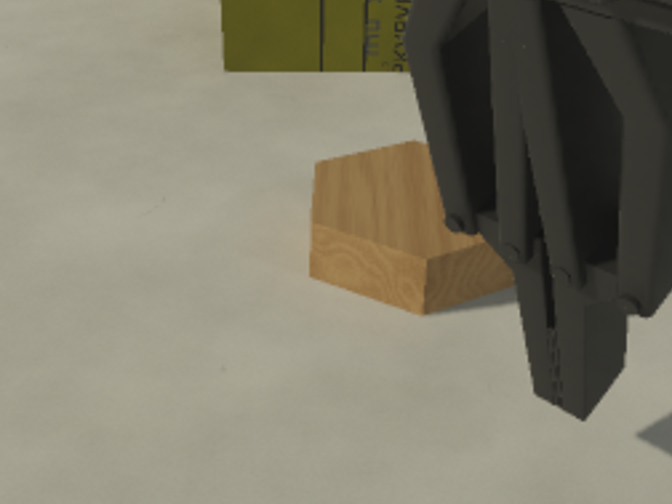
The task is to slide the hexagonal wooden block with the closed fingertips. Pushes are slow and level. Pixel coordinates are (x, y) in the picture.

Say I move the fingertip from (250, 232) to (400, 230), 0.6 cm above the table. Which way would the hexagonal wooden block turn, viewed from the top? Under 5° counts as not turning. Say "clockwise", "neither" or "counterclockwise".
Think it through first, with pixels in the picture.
In the picture, it goes mostly right.
The center of mass is at (417, 220). Projected to the push's height, it's at (416, 230).
The push's line passes through the center of mass.
Pushing right, through the center of mass, slides it with almost no turn.
Answer: neither
